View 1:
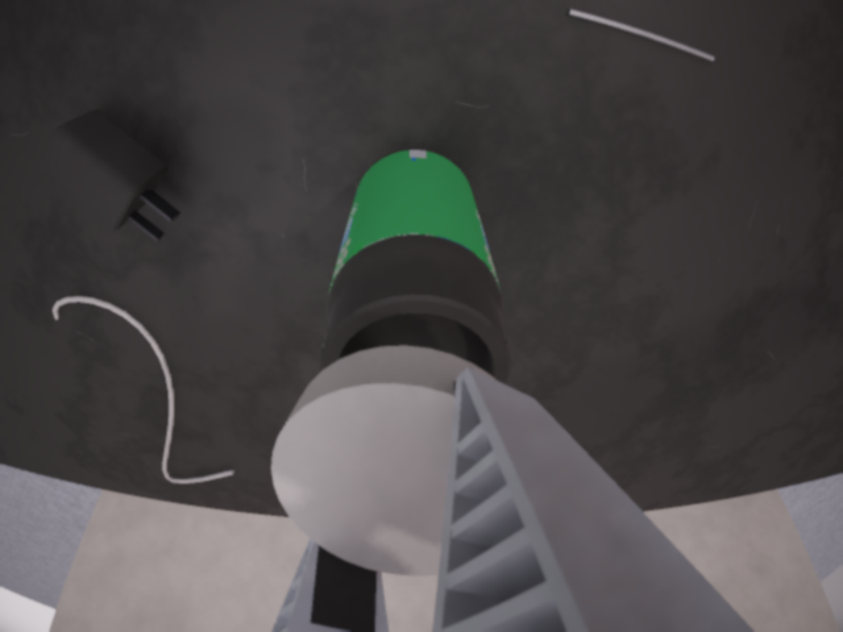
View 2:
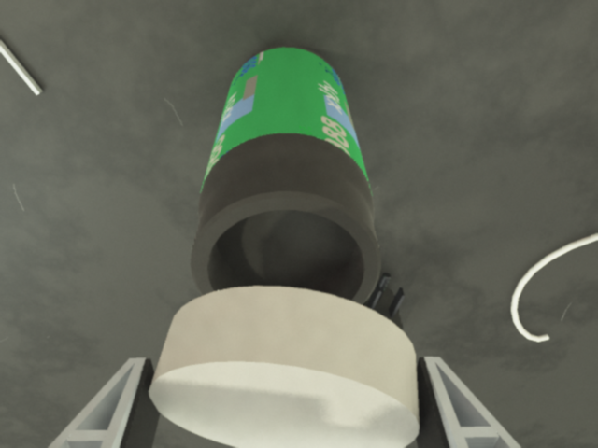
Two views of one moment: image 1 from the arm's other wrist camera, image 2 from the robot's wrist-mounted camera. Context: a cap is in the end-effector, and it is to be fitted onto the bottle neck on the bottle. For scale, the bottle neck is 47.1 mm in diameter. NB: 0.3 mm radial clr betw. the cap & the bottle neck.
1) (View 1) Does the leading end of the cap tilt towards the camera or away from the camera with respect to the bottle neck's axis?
away
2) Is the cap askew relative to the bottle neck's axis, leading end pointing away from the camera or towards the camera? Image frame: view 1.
away
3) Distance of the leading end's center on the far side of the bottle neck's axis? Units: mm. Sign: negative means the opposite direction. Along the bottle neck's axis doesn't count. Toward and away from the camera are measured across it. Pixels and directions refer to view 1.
0.2
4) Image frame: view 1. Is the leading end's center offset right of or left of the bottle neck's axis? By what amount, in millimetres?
1.6 mm left
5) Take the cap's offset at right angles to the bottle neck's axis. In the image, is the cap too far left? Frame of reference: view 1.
Yes
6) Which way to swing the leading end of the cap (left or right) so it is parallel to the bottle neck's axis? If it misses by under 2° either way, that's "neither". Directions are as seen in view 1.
left
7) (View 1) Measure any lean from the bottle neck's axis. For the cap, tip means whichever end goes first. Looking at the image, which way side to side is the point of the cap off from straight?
Right
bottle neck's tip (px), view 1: (415, 377)
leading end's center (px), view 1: (408, 452)
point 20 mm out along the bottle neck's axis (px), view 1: (416, 441)
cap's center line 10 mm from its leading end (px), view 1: (402, 484)
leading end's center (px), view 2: (291, 352)
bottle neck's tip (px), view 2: (286, 273)
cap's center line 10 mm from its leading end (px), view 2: (284, 400)
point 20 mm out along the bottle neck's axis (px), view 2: (286, 338)
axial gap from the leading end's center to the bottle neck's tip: 22.7 mm
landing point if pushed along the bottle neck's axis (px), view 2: (290, 277)
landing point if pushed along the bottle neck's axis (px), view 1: (409, 378)
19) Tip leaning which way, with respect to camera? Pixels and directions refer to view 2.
Toward the camera.
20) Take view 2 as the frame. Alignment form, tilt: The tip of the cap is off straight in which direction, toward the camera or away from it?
The tip is off straight by 13° toward the camera.
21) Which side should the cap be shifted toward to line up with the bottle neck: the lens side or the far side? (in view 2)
the lens side
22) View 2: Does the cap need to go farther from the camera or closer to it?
Closer to the camera, by 1.2 mm.
